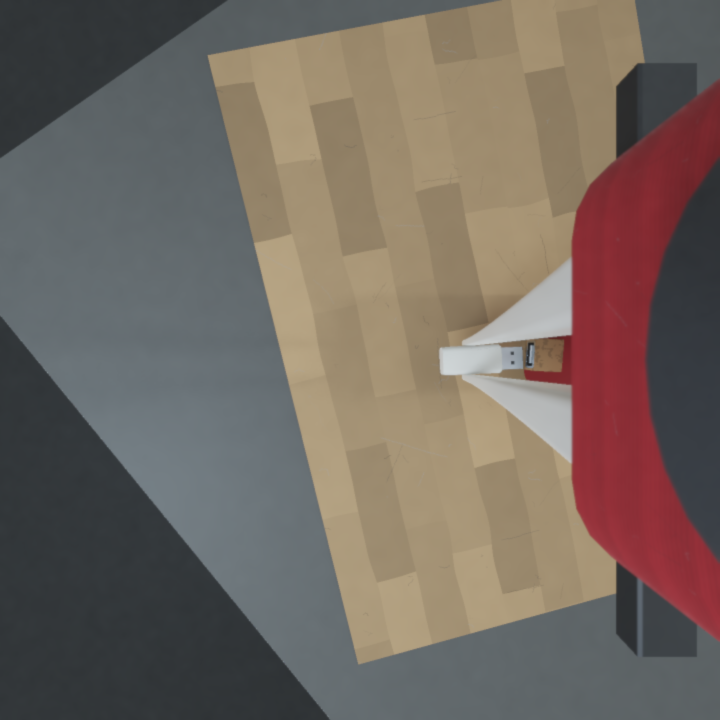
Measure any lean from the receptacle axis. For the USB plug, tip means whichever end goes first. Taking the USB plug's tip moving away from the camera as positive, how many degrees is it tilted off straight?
-3°
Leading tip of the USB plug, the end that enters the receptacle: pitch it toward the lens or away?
Away
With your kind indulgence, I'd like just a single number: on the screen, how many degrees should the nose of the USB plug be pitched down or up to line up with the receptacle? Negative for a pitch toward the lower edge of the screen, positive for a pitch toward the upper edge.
-6°
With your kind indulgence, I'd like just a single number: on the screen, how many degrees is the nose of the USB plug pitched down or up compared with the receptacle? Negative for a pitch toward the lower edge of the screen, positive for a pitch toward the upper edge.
+6°
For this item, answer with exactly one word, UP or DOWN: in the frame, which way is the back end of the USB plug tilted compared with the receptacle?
DOWN
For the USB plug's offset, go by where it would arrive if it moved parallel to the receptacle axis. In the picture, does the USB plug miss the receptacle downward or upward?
It misses downward in the picture.
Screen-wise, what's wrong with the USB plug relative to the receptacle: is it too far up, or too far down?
It's too far down on the screen.
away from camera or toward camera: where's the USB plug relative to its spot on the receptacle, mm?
away from camera, 5 mm
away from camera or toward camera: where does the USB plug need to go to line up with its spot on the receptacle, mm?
toward camera, 5 mm
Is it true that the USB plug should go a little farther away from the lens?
No
